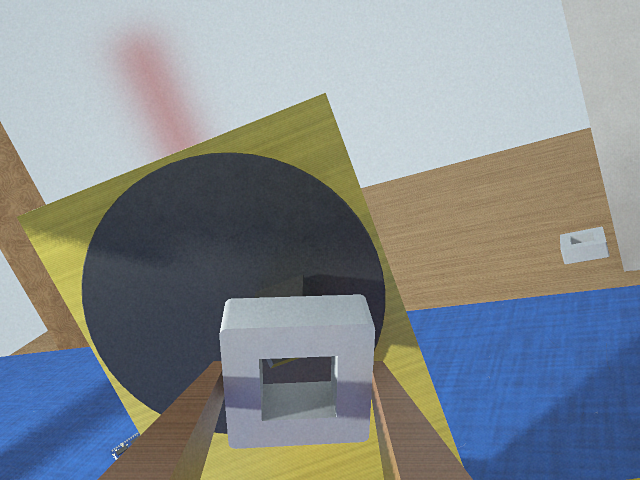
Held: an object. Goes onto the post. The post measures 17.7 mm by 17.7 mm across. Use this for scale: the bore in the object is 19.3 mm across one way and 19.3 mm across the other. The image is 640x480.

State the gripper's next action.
Swing the object's back end 4° left and 7° closer to the camera, pivoting on its leading end. Roll it 21° counterclockwise, as seen from its back end. Shift the object 4 mm left and 2 mm farther from the camera. Then push it straight on.

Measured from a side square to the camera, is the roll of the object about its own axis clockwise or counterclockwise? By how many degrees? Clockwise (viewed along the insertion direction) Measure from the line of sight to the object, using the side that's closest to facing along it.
2° clockwise
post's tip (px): (285, 338)
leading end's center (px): (296, 354)
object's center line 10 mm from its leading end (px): (298, 377)
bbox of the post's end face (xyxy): [255, 310, 315, 364]
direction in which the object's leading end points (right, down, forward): [-0.08, -0.40, 0.92]
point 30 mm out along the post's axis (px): (280, 393)
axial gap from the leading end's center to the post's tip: 13 mm
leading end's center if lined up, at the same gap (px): (283, 359)
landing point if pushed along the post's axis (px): (297, 333)
